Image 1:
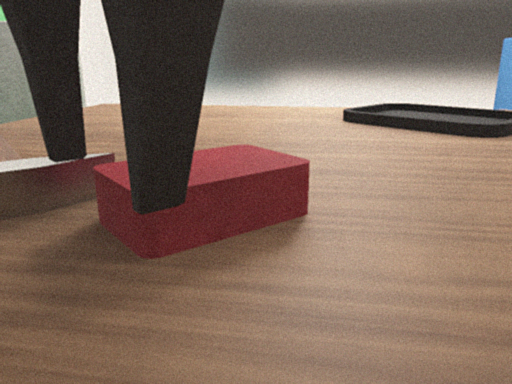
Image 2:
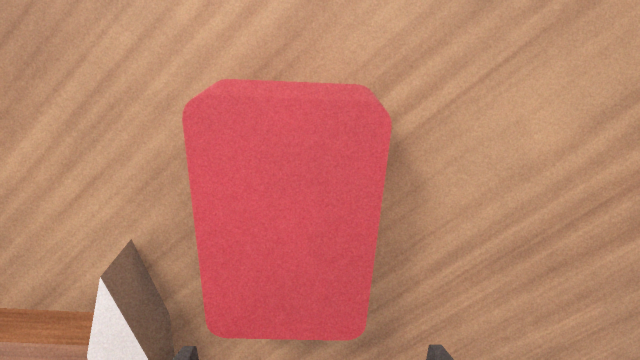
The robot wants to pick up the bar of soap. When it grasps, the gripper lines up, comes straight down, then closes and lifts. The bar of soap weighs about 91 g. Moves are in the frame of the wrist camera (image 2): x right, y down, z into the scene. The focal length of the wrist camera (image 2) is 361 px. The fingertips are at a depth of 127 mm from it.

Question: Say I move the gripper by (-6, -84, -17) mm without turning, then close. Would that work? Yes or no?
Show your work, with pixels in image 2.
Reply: Open fingertips: (159, 108) and (423, 110)
Their height above the table: 9 mm
Way in: clear.
The fingers overlap it by 16 mm from their tips.
Width at the pads: 54 mm
Once gripped, the pads press on it head-on.
Weight: about 91 g
Center of mass: (289, 217), 38 mm horizontally from the middle of where it's gripped
The pads can hold that.
Answer: Yes

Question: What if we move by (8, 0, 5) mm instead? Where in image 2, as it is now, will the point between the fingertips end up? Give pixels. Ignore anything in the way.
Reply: (336, 351)

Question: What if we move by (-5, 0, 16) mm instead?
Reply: (302, 337)

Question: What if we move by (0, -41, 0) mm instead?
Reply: (313, 242)
